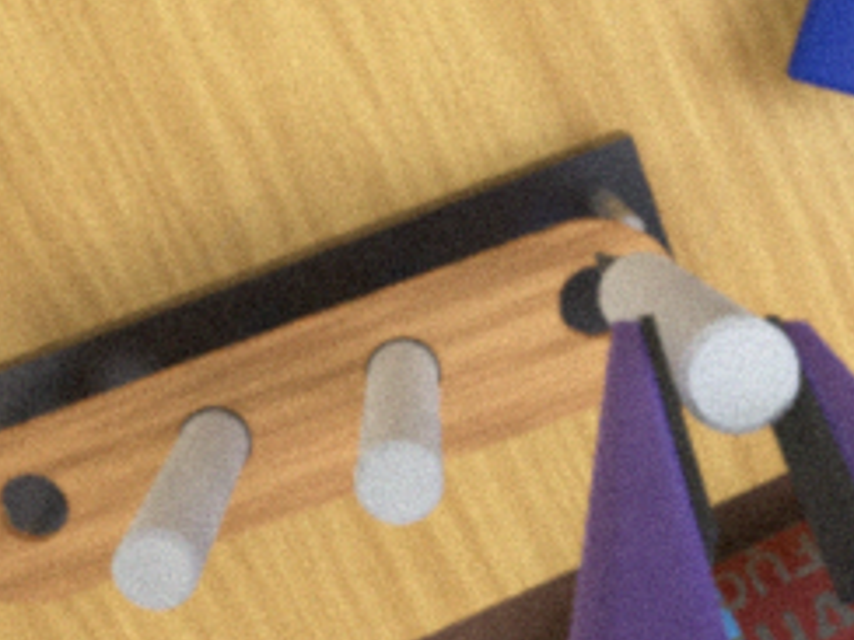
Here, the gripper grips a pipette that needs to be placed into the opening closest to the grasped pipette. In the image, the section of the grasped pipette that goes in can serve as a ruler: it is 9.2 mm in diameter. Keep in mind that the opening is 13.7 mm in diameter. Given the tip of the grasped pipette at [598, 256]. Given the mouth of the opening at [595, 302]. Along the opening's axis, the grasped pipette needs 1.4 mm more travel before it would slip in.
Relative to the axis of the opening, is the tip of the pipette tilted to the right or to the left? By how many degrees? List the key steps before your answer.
Tip at [598, 256]
50 mm back along its center line: [655, 305]
If it were straight, that would be at [651, 328]
The difference has a component of 3.3 px to the right
At about 7.37 px/mm, that's 3.3 / 7.37 = 0.4 mm
Its rear end leans asin(0.4 / 50) = 0° that way
Answer: 0°

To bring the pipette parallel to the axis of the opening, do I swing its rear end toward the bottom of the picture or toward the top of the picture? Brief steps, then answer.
Tip at [598, 256]
50 mm back along its center line: [655, 305]
If it were straight, that would be at [651, 328]
The difference has a component of 23.4 px toward the top of the picture
At about 7.14 px/mm, that's 23.4 / 7.14 = 3.3 mm
Its rear end leans asin(3.3 / 50) = 4° that way, so its tip points toward the bottom of the picture
Answer: down

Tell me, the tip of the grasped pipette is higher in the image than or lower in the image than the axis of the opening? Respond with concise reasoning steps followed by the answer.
Tip at [598, 256], opening at [595, 302]
Gap along the axis ≈ 1.4 mm
Pushed straight in, it lands at [597, 255]
Its miss has a component of 47.5 px toward the top of the picture
Scale that way ≈ 5.51 px/mm
Offset = 47.5 / 5.51 = 8.6 mm
Answer: higher

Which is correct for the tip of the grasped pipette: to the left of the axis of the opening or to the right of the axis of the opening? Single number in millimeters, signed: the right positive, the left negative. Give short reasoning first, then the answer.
Tip at [598, 256], opening at [595, 302]
Gap along the axis ≈ 1.4 mm
Pushed straight in, it lands at [597, 255]
Its miss has a component of 0.4 px to the right
Scale that way ≈ 5.65 px/mm
Offset = 0.4 / 5.65 = 0.1 mm
Answer: 0.1

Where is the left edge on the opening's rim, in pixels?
[557, 302]

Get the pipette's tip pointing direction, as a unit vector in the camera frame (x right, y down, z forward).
[0.00, -0.13, 0.99]

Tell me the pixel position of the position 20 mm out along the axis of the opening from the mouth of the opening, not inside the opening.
[613, 331]

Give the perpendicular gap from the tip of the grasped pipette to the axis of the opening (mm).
8.6 mm
